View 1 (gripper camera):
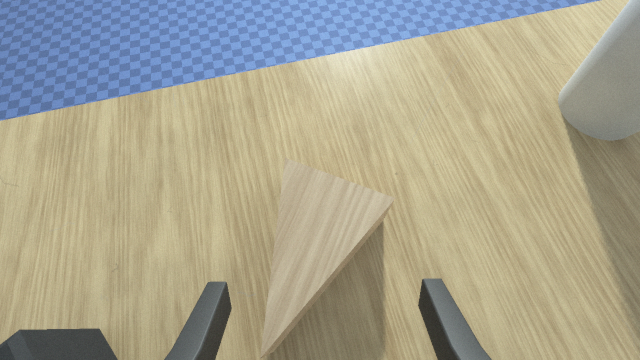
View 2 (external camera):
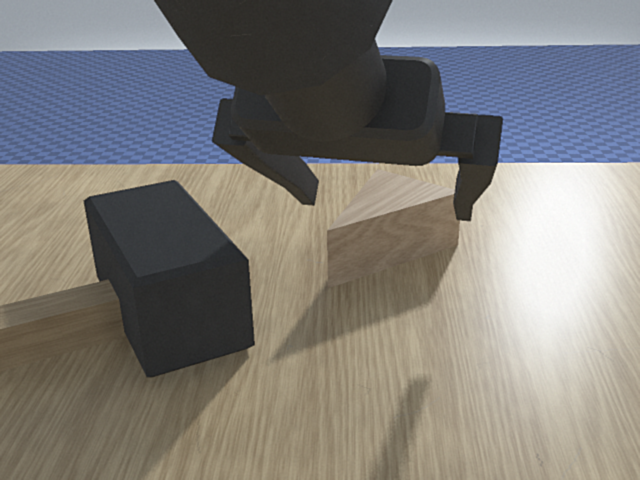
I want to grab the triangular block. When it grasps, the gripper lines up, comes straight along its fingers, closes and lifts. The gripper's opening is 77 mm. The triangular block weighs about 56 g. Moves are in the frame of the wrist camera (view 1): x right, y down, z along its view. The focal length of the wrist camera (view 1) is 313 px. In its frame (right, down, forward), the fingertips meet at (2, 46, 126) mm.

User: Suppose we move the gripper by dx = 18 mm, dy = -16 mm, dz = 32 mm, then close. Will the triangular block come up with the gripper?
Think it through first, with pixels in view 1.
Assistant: Open fingertips: (282, 240) and (434, 237)
Their height above the table: 23 mm
Way in: a finger hits the triangular block at (268, 290).
Answer: No.
